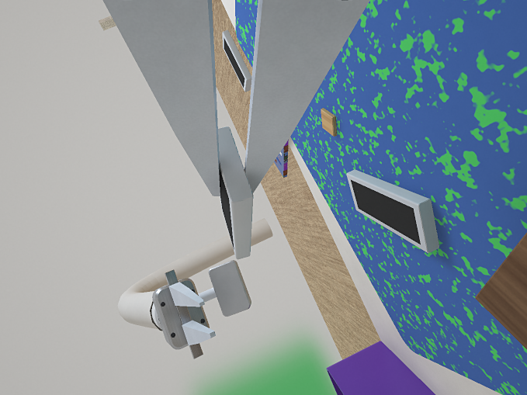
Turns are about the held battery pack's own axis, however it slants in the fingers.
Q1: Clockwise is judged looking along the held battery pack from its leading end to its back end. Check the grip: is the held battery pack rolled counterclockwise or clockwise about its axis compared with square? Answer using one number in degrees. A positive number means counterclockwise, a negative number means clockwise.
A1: -16

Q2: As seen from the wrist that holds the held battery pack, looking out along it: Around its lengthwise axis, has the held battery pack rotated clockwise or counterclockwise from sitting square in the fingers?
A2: Counterclockwise
